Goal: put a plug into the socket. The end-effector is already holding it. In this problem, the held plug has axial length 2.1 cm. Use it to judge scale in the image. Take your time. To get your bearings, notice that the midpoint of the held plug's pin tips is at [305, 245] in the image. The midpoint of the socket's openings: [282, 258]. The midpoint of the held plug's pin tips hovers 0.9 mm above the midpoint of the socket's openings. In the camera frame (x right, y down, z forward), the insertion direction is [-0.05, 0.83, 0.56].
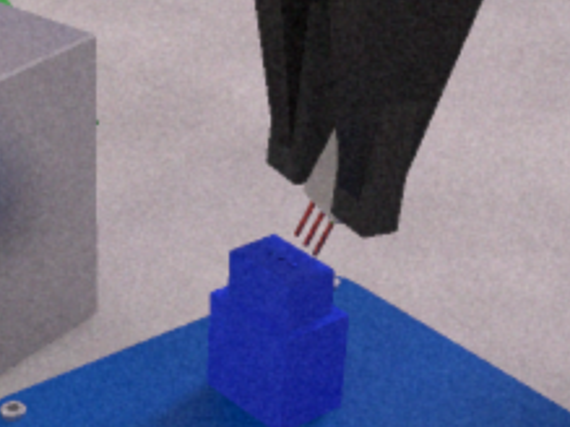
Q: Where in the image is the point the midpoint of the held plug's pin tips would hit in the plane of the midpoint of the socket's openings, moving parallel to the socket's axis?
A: [304, 250]
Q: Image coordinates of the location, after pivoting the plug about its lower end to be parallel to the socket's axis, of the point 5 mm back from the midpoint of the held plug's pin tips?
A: [307, 217]
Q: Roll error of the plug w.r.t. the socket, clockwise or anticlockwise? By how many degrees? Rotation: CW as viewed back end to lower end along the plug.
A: Unclear from this view: somewhere between 29 degrees clockwise and 3 degrees anticlockwise. A closer look or another angle would help.
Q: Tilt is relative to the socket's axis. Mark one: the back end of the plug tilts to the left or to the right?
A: right
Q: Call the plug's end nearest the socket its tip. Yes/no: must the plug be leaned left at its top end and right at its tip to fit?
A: yes
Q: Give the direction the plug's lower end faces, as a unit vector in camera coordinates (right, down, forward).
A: [-0.41, 0.75, 0.52]
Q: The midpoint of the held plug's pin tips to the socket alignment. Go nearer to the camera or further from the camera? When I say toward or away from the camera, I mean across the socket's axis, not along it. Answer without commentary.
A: nearer
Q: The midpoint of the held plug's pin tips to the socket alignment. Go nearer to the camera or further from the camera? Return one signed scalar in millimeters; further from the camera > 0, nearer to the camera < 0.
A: -3.1
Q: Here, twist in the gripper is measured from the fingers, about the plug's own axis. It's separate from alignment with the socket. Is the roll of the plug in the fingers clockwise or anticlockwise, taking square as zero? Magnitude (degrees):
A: Unclear from this view: somewhere between 2 degrees clockwise and 30 degrees anticlockwise. I'd look again from closer, or from another side.
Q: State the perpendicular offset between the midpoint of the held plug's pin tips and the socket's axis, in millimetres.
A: 4.7 mm
